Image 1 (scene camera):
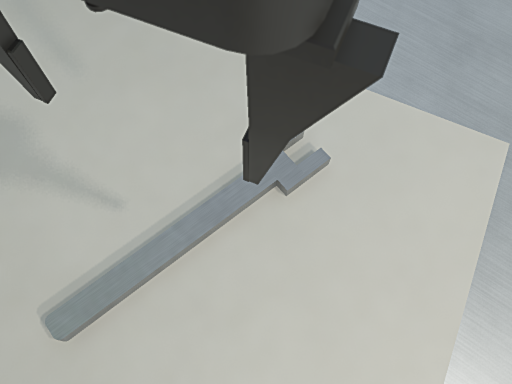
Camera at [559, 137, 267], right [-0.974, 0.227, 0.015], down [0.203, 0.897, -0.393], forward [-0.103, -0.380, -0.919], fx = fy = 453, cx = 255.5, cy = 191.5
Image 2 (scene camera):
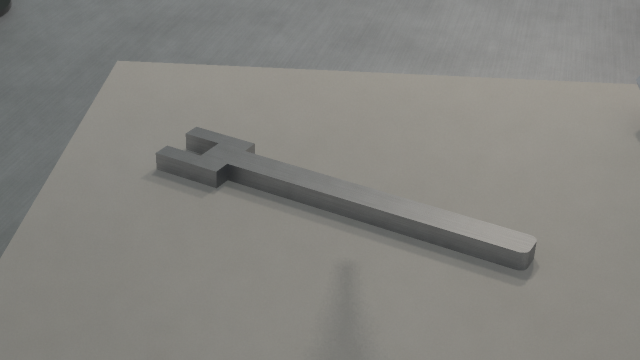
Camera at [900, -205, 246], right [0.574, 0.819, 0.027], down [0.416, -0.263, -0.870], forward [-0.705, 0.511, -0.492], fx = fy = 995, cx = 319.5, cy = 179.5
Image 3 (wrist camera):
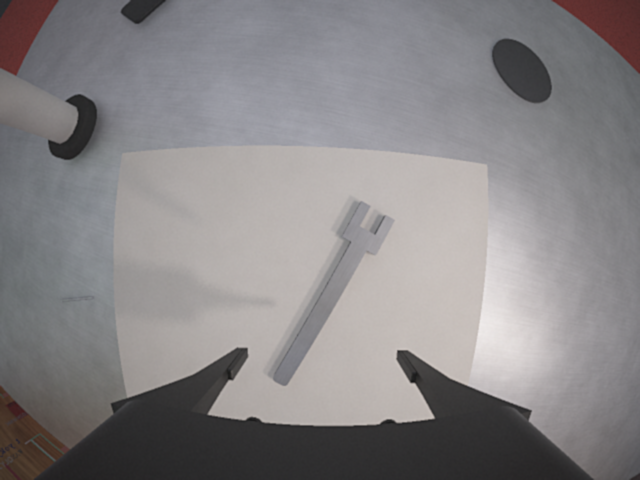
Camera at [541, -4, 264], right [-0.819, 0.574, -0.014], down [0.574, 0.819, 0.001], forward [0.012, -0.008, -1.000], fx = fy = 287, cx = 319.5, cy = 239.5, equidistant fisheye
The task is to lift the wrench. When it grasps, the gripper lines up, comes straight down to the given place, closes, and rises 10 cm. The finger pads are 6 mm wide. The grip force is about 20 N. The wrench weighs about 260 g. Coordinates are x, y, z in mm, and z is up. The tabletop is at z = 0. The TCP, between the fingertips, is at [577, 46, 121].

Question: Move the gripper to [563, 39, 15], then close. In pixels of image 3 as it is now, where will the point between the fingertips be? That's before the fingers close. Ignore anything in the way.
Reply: [331, 294]

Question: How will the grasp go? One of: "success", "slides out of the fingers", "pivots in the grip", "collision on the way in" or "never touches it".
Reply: never touches it
